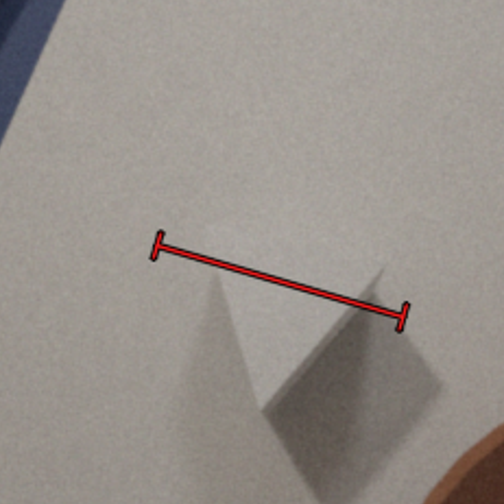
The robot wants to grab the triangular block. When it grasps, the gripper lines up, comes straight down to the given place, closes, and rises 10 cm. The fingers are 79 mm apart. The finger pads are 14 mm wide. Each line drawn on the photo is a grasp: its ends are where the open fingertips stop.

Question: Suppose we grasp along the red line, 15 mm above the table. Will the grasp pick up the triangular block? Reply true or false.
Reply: true
